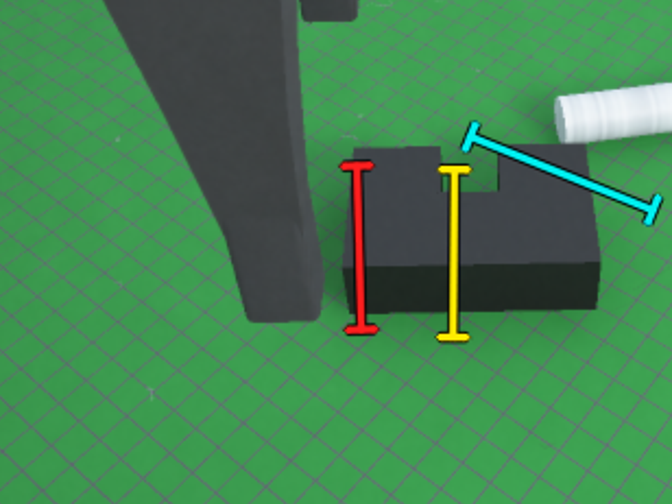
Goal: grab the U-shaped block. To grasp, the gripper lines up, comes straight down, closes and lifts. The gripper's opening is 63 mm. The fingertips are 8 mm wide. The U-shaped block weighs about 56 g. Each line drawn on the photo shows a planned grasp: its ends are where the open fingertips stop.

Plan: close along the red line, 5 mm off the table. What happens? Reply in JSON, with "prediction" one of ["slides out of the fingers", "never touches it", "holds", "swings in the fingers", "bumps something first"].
{"prediction": "holds"}
